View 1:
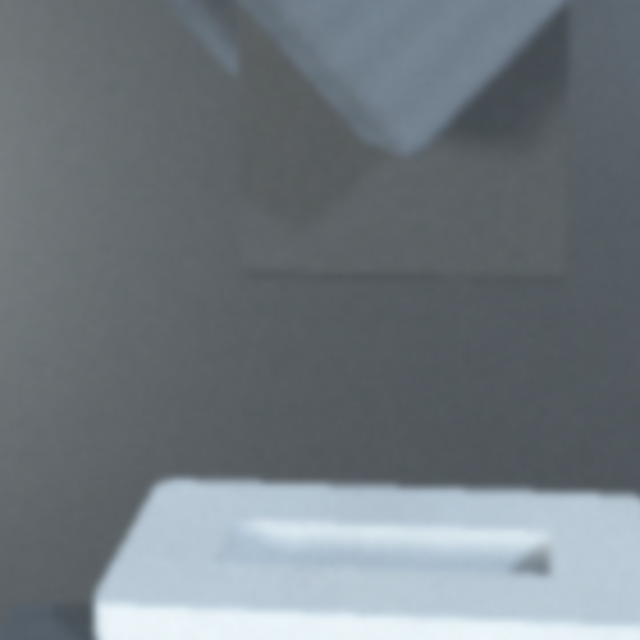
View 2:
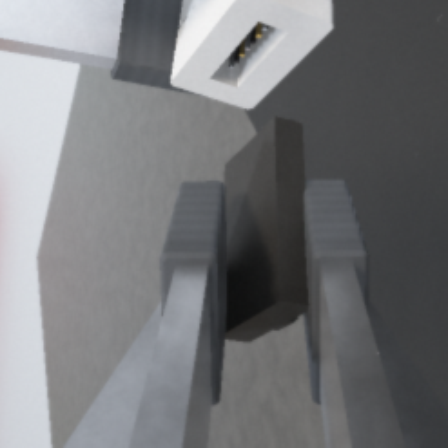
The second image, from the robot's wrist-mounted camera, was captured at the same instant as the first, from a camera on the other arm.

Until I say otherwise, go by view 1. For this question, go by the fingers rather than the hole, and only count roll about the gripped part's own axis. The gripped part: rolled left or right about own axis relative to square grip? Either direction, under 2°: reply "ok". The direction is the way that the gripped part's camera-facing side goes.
Left
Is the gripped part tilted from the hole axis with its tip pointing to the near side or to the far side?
Near side
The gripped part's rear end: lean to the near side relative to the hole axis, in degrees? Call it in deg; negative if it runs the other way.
-3
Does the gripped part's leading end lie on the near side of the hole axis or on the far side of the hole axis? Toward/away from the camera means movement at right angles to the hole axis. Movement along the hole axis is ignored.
Far side
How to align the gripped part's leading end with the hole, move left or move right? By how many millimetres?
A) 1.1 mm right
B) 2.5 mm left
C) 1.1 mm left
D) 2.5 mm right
C
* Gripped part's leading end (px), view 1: (405, 270)
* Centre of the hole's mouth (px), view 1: (385, 547)
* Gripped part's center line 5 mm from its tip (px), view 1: (404, 178)
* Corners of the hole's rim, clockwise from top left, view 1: (232, 520), (551, 532), (551, 575), (213, 562)
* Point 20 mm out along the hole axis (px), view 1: (383, 186)
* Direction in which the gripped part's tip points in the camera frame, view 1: [0.00, 0.98, 0.20]
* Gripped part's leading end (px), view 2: (261, 143)
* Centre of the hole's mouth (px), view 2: (247, 56)
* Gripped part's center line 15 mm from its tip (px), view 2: (262, 241)
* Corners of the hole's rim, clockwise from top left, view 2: (258, 21), (288, 32), (237, 87), (209, 78)
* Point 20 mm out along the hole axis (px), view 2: (240, 168)
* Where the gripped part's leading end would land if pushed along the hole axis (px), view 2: (264, 65)
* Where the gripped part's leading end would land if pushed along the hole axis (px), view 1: (406, 519)
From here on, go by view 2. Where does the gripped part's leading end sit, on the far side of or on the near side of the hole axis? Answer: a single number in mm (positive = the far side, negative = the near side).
+2.3
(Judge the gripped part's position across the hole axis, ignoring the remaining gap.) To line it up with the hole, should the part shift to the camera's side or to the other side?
the camera's side
